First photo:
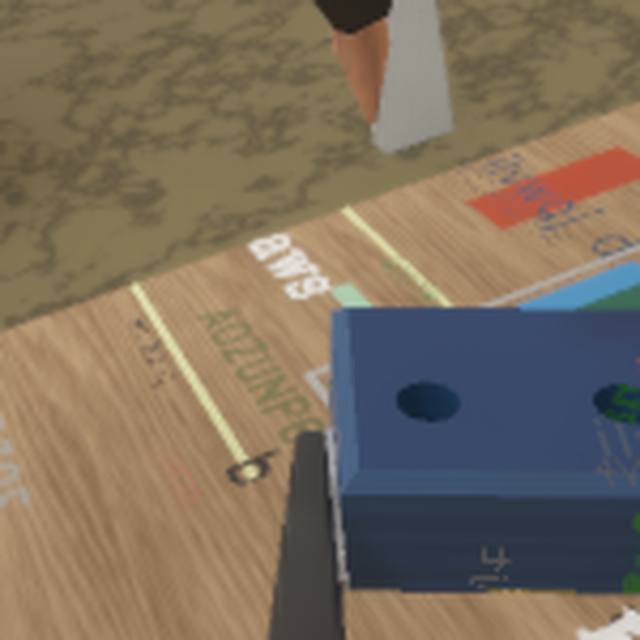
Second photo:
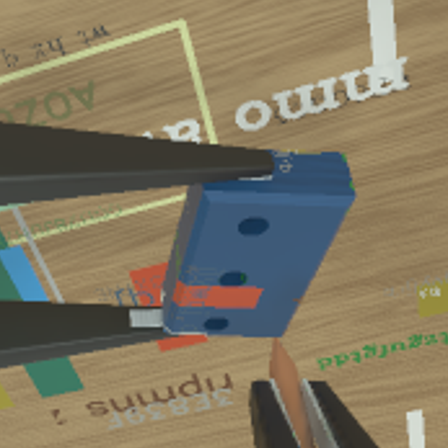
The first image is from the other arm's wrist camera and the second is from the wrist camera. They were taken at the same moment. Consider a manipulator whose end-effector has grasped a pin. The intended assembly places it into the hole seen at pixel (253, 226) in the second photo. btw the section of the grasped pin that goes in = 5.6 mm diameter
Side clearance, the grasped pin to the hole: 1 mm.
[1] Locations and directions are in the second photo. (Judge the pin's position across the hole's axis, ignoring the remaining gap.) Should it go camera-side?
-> No.
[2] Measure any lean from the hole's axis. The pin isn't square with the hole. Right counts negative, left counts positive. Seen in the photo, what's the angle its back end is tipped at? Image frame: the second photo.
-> -2.5°
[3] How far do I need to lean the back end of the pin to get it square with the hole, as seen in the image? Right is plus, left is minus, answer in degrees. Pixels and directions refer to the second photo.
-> -2.5°
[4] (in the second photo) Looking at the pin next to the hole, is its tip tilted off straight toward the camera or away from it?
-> Its tip is tilted off away from the camera.
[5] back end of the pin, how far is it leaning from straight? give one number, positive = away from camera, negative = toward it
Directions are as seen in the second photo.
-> -9.3°
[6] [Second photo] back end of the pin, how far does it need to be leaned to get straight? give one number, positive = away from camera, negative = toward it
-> +9.3°
